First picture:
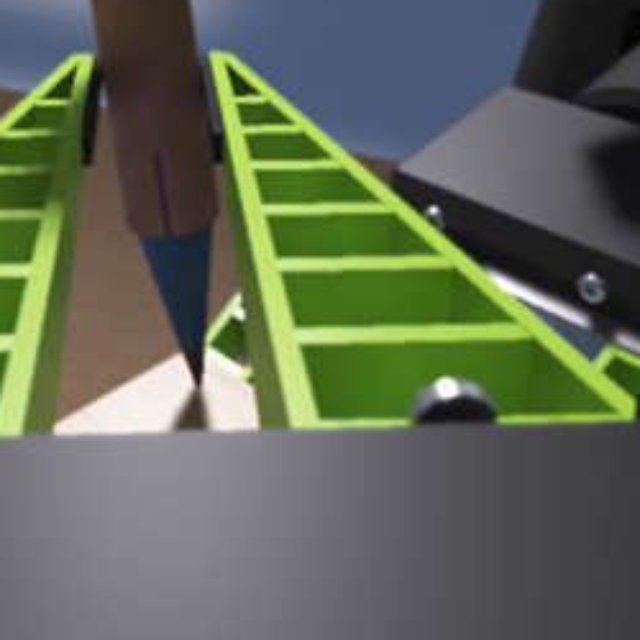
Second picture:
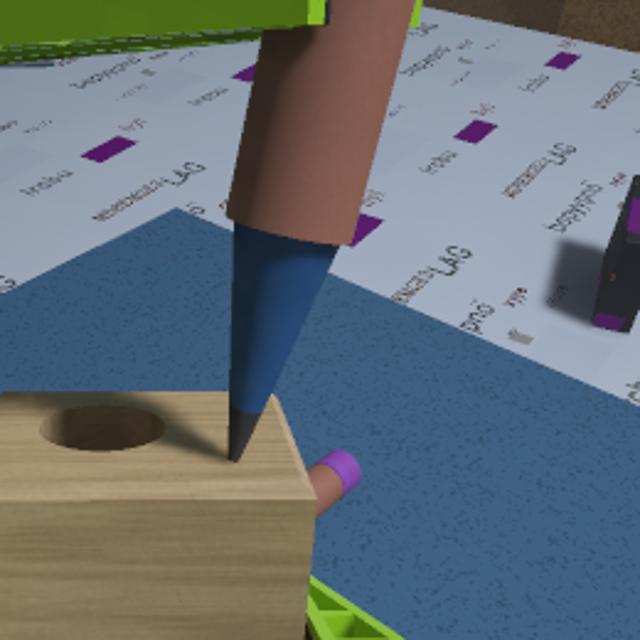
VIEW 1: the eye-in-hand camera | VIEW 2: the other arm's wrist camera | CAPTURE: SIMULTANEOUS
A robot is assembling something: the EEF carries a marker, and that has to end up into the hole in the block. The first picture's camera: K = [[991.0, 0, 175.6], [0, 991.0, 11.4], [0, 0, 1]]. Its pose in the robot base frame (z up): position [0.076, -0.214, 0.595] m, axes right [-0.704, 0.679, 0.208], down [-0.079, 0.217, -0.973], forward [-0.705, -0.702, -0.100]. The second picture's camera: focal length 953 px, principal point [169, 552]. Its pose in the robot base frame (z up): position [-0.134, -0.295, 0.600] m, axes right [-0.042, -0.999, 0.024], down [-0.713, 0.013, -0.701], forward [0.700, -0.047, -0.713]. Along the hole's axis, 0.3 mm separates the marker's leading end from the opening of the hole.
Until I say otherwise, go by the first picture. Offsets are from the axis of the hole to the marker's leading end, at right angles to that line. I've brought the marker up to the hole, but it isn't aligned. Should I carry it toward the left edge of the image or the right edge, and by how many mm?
The right edge, 2.8 mm

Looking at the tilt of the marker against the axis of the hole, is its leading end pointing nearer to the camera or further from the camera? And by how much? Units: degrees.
nearer, 6.5°

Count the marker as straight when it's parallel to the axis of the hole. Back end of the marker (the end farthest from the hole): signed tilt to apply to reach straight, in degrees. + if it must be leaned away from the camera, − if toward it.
-6.5°

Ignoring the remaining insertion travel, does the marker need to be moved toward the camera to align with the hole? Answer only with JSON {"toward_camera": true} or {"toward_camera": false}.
{"toward_camera": true}

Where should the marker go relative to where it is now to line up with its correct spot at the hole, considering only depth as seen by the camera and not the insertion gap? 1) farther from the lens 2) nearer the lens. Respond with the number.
2

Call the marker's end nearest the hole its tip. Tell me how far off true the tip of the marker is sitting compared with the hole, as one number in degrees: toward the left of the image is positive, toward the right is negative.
-8.1°

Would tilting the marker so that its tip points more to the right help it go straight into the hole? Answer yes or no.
no
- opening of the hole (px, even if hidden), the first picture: [217, 483]
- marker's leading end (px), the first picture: [198, 383]
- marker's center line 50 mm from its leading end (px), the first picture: [152, 80]
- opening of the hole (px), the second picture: [102, 427]
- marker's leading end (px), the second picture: [233, 459]
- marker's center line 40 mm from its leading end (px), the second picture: [314, 117]
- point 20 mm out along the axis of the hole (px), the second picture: [99, 278]
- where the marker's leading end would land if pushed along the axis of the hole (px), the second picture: [233, 462]
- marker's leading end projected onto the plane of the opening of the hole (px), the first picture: [198, 385]

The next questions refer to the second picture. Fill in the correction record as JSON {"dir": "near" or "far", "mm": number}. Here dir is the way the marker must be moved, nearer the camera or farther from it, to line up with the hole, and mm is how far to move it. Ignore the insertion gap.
{"dir": "far", "mm": 11.7}

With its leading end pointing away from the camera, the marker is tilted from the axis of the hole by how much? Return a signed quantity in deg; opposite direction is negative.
-1.7

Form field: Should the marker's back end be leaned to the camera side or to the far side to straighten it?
The back end should be leaned 1.7° to the camera side.
